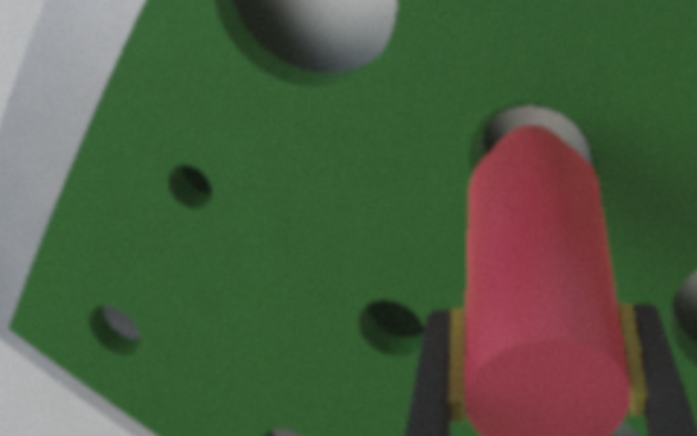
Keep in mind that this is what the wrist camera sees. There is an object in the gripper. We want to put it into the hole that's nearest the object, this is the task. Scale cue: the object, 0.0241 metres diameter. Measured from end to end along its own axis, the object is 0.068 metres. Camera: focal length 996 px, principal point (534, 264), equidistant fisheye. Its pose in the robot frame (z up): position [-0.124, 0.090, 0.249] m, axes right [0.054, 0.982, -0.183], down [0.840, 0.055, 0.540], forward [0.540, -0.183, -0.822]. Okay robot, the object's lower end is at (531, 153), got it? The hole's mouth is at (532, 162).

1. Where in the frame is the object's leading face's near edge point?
(542, 126)
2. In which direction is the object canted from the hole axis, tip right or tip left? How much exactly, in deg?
Left, 14°
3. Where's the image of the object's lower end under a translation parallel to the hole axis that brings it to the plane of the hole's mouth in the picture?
(539, 134)
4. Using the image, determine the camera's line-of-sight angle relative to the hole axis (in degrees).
29°
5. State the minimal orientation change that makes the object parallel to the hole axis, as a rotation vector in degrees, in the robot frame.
[12, -5, 0]
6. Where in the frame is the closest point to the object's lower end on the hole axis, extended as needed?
(524, 182)
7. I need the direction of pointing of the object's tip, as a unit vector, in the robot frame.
[-0.09, -0.22, -0.97]
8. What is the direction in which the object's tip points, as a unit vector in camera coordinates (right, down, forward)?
[-0.04, -0.61, 0.79]
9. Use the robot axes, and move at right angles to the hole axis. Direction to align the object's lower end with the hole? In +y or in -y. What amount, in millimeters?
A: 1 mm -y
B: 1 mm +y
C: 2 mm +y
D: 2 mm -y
D
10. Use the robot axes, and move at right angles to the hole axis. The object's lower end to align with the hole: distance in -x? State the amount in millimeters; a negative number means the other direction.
-6
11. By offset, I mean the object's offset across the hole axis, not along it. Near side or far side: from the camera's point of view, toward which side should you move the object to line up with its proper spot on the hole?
Far side
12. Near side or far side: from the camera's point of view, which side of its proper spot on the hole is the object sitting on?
Near side
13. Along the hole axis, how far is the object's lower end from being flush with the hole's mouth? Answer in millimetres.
9 mm
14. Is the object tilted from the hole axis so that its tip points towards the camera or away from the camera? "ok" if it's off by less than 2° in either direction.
ok
